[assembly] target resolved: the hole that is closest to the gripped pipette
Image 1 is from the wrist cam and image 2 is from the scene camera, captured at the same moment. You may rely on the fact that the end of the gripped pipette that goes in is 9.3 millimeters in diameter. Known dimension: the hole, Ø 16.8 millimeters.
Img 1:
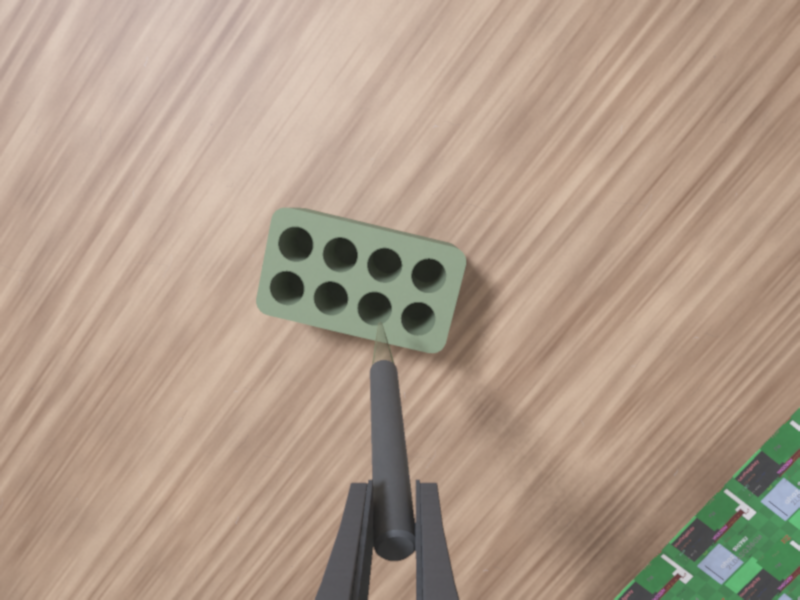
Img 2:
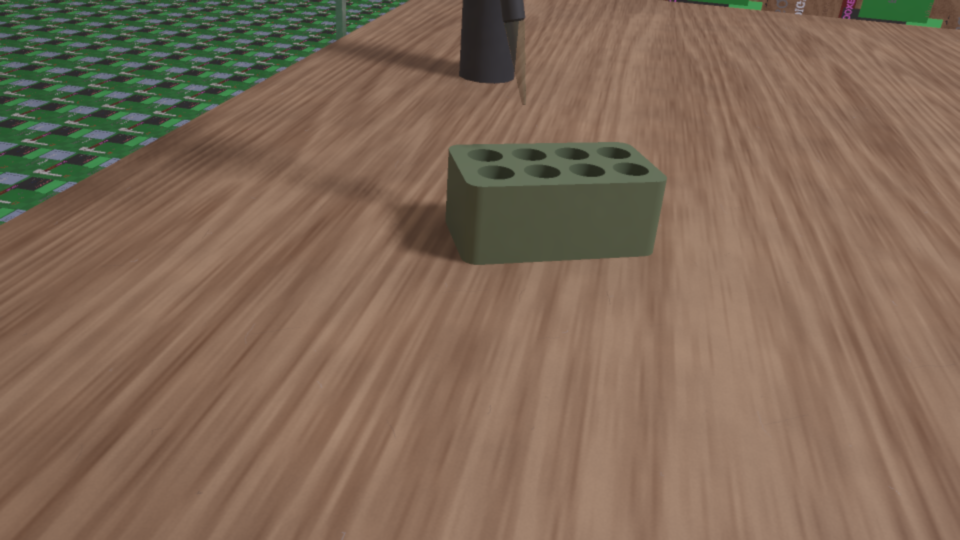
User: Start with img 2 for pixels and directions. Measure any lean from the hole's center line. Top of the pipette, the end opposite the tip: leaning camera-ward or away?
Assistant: Away
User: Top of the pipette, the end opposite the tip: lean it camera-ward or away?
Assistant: Camera-ward
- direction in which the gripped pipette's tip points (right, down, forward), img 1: [-0.08, -0.41, 0.91]
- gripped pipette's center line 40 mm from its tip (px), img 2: [513, 13]
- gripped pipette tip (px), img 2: [524, 104]
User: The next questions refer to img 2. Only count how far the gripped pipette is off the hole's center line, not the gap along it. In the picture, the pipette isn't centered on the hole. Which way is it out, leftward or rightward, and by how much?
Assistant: Leftward, 4.6 mm
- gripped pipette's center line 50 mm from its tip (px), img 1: [385, 391]
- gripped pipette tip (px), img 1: [380, 323]
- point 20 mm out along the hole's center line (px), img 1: [371, 317]
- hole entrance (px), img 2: [529, 154]
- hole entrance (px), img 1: [374, 308]
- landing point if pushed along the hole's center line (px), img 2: [519, 154]
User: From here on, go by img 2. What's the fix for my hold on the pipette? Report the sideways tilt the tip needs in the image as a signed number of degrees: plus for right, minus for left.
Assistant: -12.2°
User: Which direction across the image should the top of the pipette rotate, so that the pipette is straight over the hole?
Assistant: Right
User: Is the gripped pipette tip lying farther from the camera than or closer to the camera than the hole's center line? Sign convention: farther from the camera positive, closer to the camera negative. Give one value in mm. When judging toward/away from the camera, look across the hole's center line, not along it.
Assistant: -0.6
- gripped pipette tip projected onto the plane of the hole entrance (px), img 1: [383, 312]
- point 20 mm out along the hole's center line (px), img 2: [533, 113]
